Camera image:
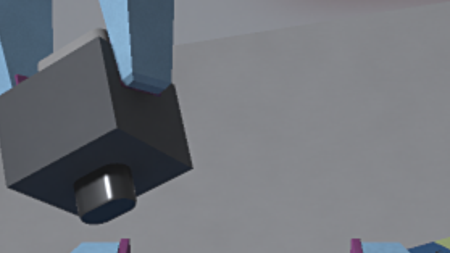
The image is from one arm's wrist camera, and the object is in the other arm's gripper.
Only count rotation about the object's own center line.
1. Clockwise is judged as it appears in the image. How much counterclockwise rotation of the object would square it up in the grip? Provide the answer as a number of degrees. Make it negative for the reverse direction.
15

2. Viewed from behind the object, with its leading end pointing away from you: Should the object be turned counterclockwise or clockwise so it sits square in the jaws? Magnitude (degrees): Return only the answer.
clockwise, 15°

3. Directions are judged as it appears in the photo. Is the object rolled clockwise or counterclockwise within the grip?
clockwise

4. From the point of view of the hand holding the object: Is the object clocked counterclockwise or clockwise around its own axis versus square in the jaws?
counterclockwise
